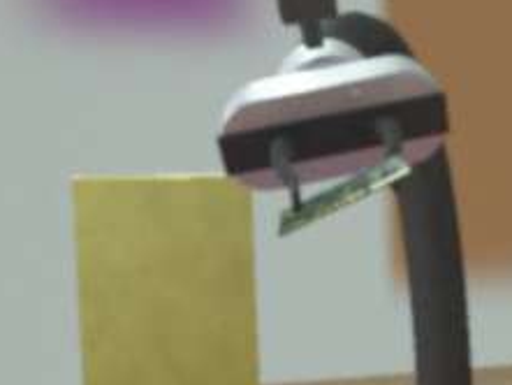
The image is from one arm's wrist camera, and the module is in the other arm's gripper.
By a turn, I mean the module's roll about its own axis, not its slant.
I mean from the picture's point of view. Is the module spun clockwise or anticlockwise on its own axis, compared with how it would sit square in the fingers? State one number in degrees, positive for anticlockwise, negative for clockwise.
15
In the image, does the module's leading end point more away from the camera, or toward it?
Toward
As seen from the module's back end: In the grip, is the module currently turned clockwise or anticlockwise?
Clockwise
